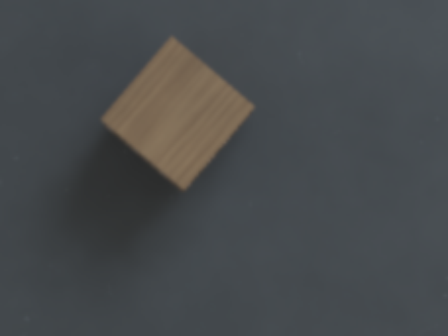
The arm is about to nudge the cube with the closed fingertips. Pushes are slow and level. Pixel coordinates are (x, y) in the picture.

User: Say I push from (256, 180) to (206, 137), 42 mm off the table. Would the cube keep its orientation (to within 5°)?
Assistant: Yes
